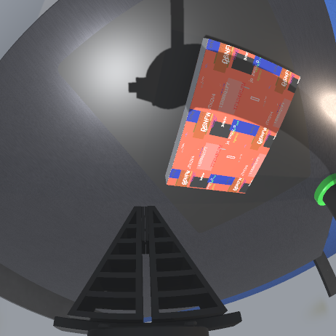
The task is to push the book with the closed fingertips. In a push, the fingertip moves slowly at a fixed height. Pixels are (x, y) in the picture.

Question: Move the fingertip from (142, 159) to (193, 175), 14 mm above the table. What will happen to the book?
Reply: It slides, and turns counterclockwise by about 20° (seen from above).
